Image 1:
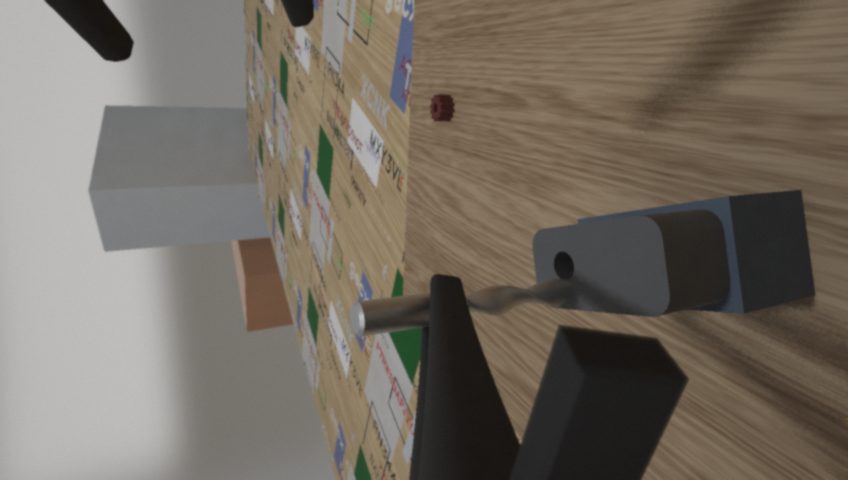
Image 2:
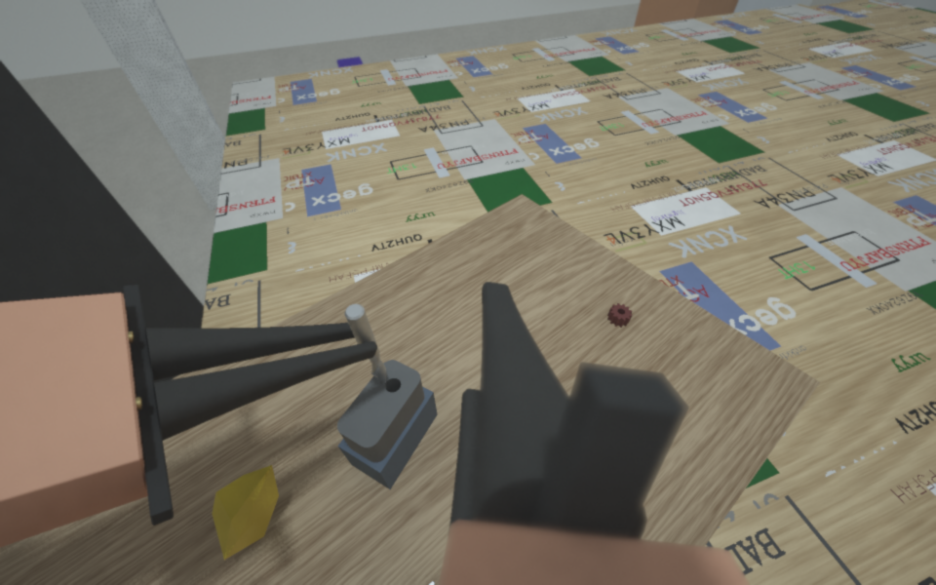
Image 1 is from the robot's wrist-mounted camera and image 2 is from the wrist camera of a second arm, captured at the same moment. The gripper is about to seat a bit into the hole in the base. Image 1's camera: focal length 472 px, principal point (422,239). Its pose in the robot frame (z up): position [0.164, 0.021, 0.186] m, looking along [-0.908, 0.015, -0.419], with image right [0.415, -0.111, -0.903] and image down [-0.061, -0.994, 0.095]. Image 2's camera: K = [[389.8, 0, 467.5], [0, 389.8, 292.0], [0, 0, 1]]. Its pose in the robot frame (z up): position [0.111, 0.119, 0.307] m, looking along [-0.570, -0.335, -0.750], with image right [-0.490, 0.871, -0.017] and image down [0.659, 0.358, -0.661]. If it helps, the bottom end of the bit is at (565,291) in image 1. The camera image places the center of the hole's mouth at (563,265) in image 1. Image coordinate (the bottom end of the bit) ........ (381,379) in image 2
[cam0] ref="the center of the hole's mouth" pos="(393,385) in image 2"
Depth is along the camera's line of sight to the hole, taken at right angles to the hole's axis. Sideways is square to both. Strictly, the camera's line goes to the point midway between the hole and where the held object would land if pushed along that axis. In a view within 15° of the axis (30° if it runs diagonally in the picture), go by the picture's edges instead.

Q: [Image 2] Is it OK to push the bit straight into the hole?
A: Not yet. Swing the bit's back end 4° to the far side, pivoting on its leading end. Shift the bit 0.57 cm right and 0.75 cm to the near side. Then push it straight in.
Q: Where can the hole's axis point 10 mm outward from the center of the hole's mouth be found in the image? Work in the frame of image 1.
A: (542,269)
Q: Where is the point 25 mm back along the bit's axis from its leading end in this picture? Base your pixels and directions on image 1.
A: (511,298)
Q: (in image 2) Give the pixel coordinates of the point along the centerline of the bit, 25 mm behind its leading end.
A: (374,361)
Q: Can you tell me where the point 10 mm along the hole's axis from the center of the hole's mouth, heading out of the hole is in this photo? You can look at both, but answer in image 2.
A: (390,377)
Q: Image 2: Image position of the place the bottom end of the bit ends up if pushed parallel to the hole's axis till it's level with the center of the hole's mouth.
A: (381,379)
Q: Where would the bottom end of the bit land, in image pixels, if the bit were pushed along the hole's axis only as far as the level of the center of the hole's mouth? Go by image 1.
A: (566,291)
